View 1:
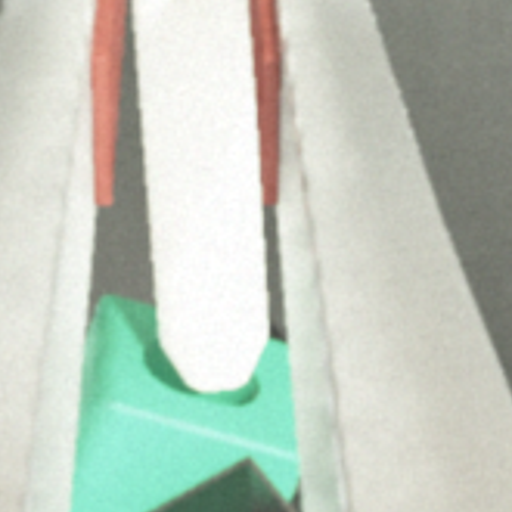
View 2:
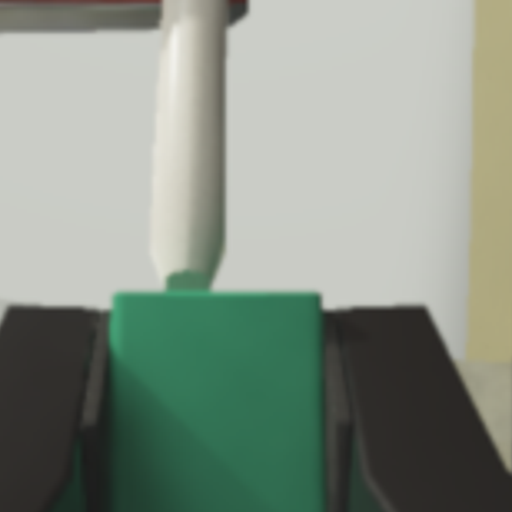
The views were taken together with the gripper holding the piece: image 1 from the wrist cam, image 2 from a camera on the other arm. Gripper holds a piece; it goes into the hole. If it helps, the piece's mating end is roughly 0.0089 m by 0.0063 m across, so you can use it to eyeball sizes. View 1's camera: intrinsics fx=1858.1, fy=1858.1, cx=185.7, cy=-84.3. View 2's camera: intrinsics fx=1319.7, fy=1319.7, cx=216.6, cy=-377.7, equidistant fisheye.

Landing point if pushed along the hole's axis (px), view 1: (210, 391)
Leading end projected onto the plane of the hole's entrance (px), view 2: (186, 304)
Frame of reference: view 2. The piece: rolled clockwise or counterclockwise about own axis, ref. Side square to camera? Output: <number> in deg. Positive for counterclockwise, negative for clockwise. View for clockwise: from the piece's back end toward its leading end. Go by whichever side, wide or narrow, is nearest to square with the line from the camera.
-1.0
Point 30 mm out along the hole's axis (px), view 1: (319, 70)
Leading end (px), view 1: (216, 375)
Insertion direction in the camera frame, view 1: [-0.31, 0.89, 0.34]
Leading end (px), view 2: (187, 285)
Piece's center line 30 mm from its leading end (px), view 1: (194, 50)
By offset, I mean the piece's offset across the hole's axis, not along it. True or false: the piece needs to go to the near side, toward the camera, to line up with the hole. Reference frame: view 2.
False
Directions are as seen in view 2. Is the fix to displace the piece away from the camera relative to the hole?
Yes
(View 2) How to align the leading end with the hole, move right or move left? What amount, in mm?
Right, 2.5 mm
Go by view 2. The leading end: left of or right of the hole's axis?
Left
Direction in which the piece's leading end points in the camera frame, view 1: [0.06, 0.94, 0.35]
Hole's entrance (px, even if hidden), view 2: (217, 305)
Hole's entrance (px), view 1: (201, 371)
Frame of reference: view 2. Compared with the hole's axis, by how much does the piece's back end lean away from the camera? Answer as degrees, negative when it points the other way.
21.8
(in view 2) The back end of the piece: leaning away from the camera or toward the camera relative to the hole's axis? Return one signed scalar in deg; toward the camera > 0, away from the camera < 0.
-21.8
